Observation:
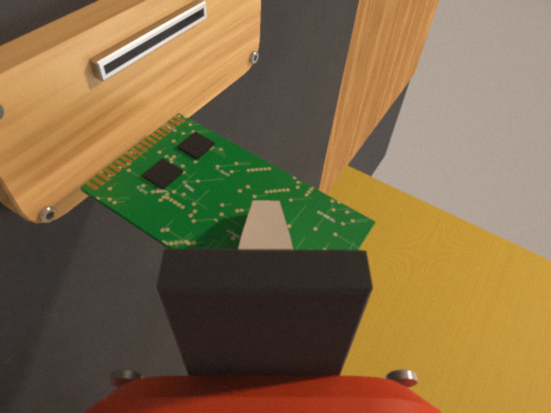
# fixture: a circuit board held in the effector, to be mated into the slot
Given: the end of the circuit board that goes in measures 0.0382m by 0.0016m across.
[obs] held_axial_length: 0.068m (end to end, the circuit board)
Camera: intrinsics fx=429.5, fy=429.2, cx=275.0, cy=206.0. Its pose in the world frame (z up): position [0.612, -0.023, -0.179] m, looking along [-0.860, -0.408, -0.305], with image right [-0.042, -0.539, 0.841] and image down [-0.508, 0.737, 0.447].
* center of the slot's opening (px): (159, 38)
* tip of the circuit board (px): (133, 148)
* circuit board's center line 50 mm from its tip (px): (280, 236)
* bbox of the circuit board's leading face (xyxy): [79, 112, 178, 190]
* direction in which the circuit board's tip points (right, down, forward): [-0.83, -0.49, 0.26]
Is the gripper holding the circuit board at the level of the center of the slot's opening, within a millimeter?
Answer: no
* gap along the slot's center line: 5 mm
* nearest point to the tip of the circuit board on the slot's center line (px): (171, 43)
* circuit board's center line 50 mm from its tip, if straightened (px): (282, 229)
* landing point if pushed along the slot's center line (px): (121, 142)
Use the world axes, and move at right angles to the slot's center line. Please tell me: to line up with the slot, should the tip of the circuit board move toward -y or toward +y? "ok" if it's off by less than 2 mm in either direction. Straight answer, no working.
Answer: -y
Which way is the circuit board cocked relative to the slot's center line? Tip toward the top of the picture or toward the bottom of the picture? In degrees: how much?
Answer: up, 2 degrees
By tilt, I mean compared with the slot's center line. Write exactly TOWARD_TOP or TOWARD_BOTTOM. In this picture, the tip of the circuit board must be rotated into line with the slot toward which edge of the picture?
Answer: TOWARD_BOTTOM
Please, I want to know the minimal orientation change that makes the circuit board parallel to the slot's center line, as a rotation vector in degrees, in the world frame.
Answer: [1, 3, 0]
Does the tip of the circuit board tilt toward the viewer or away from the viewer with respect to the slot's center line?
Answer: toward
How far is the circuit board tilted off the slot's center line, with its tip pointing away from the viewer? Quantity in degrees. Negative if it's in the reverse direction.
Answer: -2
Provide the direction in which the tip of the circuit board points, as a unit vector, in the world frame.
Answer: [0.06, -0.01, -1.00]
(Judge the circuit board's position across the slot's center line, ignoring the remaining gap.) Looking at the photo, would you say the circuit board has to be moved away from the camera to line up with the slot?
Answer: No
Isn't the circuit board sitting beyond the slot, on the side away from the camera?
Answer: Yes
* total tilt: 3 degrees
